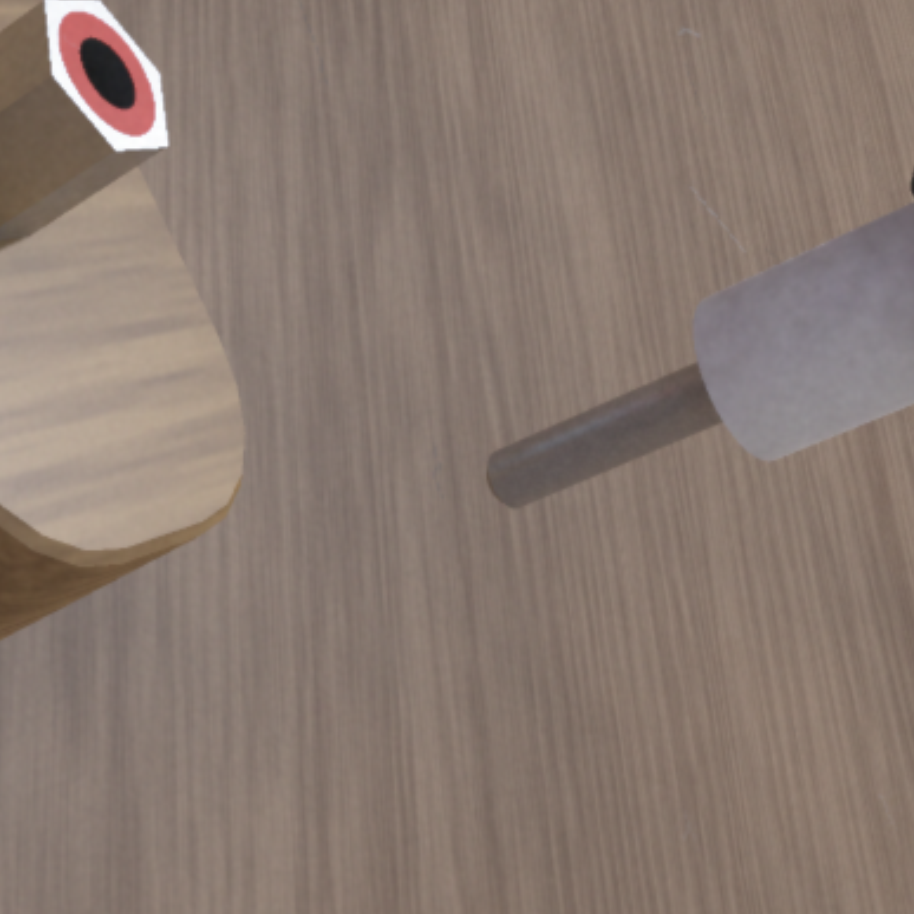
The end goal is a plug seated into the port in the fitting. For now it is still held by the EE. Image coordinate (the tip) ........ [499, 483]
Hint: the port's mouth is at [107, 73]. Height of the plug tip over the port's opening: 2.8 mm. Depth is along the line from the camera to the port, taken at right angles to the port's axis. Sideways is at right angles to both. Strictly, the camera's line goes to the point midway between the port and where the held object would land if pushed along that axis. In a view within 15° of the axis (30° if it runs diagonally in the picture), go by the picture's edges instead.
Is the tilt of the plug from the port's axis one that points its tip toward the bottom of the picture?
no
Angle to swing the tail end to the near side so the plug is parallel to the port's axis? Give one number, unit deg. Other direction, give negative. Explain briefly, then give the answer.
If it were straight, the plug would be seen about 64° from end-on
It's seen about 61° from end-on
Its tail end leans 64 - 61 = 3° to the near side, so its tip points to the far side
=> -3
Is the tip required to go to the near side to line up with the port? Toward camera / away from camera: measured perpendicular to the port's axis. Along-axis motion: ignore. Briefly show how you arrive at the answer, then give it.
Tip at [499, 483], port at [107, 73]
Gap along the axis ≈ 2.8 mm
Pushed straight in, it lands at [463, 500]
Its miss has a component of 97.9 px to the far side
Scale that way ≈ 7.69 px/mm
Offset = 97.9 / 7.69 = 12.7 mm
=> yes
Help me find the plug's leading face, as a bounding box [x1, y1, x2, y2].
[486, 462, 511, 503]
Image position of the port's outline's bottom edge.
[128, 109]
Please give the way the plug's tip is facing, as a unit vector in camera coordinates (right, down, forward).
[-0.76, 0.31, 0.57]
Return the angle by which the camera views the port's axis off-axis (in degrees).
61
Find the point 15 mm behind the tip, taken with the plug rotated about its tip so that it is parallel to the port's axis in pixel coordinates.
[698, 384]
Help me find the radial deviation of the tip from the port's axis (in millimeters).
35.8
